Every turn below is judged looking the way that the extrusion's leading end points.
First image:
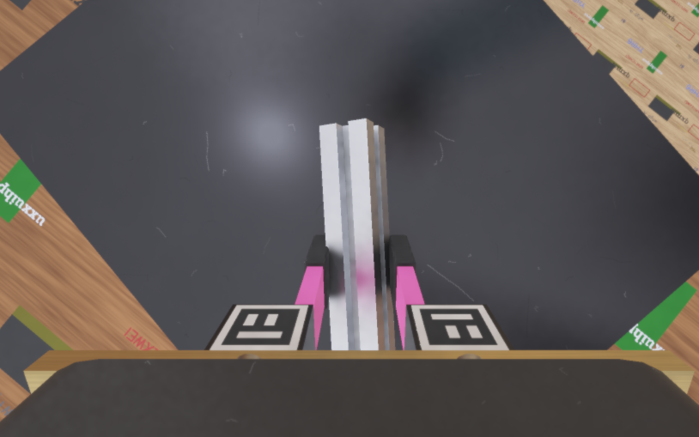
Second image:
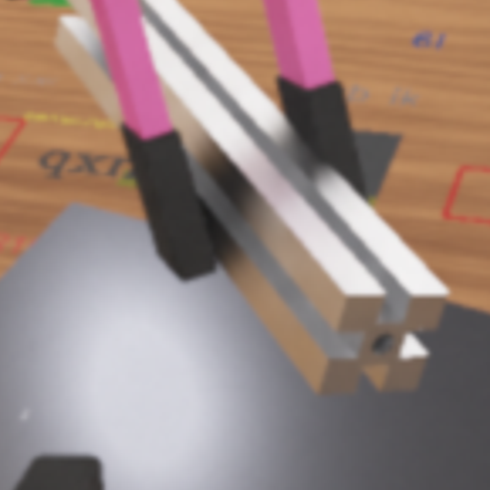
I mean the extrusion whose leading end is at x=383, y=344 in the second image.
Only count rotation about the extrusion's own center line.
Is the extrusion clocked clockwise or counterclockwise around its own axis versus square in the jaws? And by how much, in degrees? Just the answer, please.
23° counterclockwise
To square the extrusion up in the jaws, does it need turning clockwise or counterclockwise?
Clockwise
